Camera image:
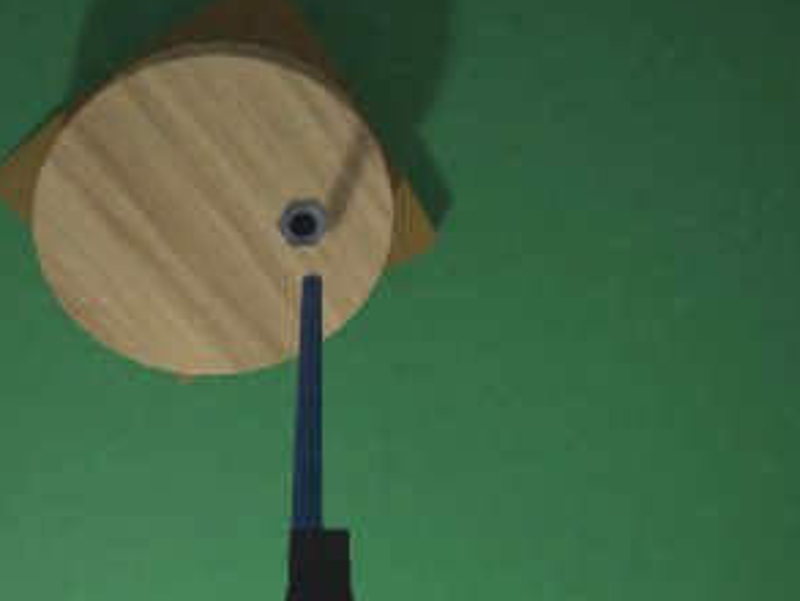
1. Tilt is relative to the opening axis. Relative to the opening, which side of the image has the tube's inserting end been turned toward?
Right

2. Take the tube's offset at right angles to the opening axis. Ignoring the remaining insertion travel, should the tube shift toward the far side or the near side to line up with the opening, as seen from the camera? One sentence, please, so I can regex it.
It should shift toward the near side.

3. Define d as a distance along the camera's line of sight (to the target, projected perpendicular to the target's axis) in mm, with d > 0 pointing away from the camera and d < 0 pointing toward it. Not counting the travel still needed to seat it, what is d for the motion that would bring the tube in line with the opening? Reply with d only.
-16.0

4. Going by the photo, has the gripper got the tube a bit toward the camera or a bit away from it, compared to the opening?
A bit away from the camera, 16.0 mm.
